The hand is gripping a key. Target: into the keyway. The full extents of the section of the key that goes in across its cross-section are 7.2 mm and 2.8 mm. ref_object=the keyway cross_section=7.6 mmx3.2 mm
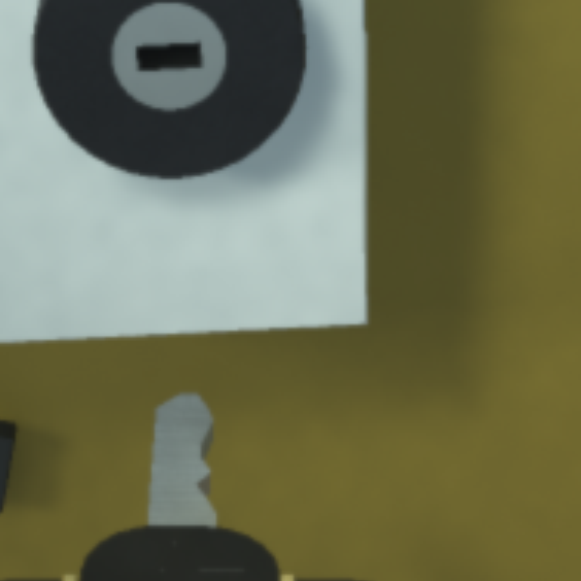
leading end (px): (188, 404)
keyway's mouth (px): (169, 56)
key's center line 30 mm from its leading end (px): (181, 564)
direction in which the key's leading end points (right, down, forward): [0.03, -0.53, 0.85]
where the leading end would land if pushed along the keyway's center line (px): (189, 299)
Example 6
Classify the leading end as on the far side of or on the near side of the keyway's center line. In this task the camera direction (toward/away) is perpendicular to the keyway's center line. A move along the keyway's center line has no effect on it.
far side
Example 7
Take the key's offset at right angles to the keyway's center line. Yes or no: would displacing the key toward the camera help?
Yes
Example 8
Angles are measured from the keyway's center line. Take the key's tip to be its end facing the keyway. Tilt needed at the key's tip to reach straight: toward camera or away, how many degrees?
Toward, 2°
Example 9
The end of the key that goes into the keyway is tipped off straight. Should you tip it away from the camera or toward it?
toward
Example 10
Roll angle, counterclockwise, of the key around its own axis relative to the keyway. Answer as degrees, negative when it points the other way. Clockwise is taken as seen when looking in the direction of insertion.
-4
